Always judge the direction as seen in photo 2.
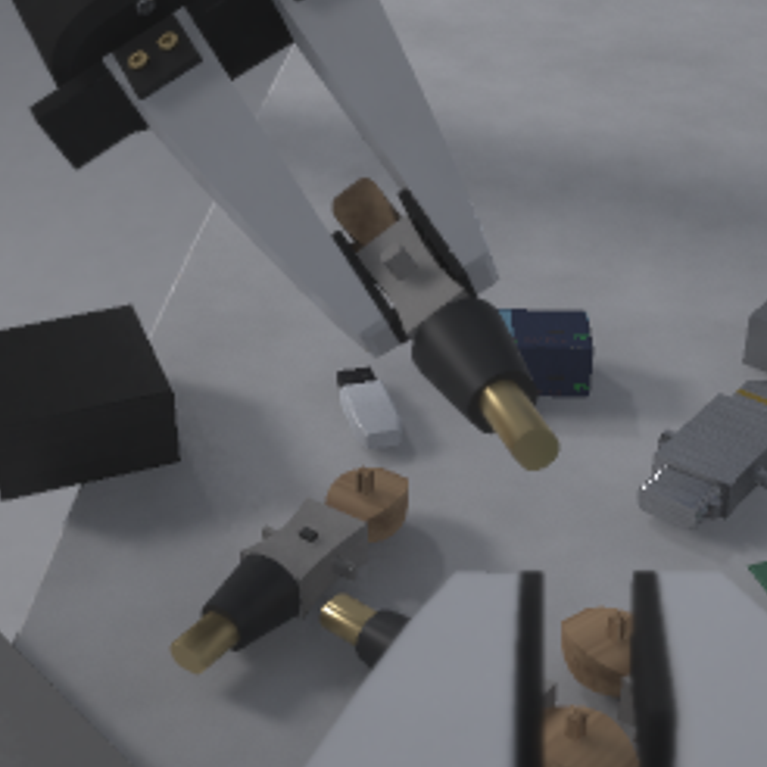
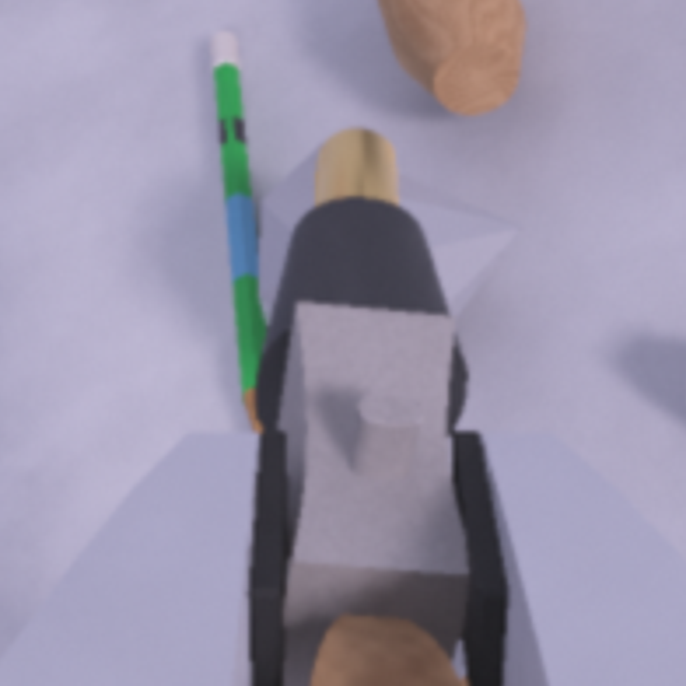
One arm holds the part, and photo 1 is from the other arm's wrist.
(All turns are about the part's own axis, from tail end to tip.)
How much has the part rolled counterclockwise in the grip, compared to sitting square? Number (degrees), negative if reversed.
-7

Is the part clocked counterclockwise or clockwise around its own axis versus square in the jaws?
Clockwise

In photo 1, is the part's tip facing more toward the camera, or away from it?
Toward
